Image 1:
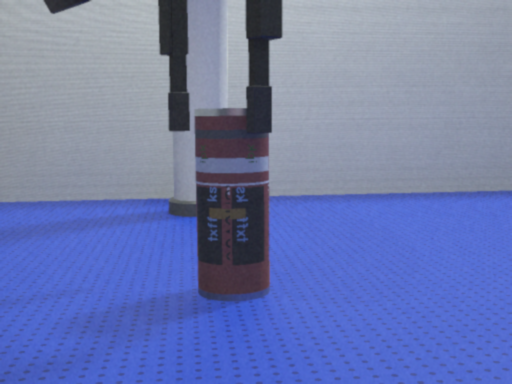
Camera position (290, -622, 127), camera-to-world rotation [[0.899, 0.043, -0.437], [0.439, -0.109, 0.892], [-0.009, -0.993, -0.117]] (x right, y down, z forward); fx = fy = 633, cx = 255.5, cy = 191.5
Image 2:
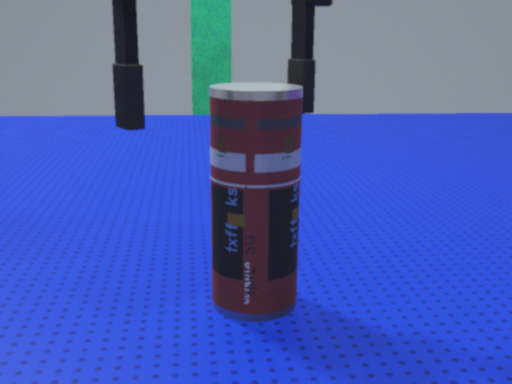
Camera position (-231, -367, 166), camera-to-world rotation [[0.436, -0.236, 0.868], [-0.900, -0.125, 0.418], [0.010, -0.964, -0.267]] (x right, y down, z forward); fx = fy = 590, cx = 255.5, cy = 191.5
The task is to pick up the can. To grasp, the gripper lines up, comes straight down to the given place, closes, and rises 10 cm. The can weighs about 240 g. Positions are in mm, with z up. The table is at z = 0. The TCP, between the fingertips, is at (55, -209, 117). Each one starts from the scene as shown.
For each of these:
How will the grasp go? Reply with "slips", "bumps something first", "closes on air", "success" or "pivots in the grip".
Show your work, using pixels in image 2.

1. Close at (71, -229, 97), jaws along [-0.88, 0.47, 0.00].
Open fingertips: (191, 163) and (333, 143)
Their height above the table: 97 mm
Way in: clear.
The fingers overlap it by 37 mm from their tips.
Width at the pads: 51 mm
Once gripped, the pads press on it about 10° from head-on.
Weight: about 240 g
Center of mass: (255, 199), 11 mm horizontally from the middle of where it's gripped
The pads can hold that.
Answer: success

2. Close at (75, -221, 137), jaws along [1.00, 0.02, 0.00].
Open fingertips: (218, 88) and (292, 75)
Their height above the table: 137 mm
Way in: clear.
Between the pads: nothing. They close 3 mm short of it.
Answer: closes on air

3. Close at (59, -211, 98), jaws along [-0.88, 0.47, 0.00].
Open fingertips: (148, 162) and (298, 142)
Their height above the table: 98 mm
Way in: clear.
The fingers overlap it by 36 mm from their tips.
Width at the pads: 57 mm
Once gripped, the pads press on it head-on.
Weight: about 240 g
Center of mass: (255, 199), 1 mm horizontally from the middle of where it's gripped
The pads can hold that.
Answer: success

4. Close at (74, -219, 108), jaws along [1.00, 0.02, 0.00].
Open fingertips: (213, 146) and (287, 120)
Their height above the table: 108 mm
Way in: clear.
The fingers overlap it by 26 mm from their tips.
Width at the pads: 52 mm
Once gripped, the pads press on it head-on.
Weight: about 240 g
Center of mass: (255, 199), 1 mm horizontally from the middle of where it's gripped
The pads can hold that.
Answer: success

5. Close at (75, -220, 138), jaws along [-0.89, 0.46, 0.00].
Open fingertips: (180, 83) and (324, 76)
Their height above the table: 138 mm
Way in: clear.
Between the pads: nothing. They close 4 mm short of it.
Answer: closes on air

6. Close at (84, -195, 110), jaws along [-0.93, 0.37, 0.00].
Open fingertips: (156, 131) and (284, 115)
Their height above the table: 110 mm
Way in: clear.
The fingers overlap it by 24 mm from their tips.
They meet a corner or a slope.
That's too steep for friction to hold.
Answer: slips
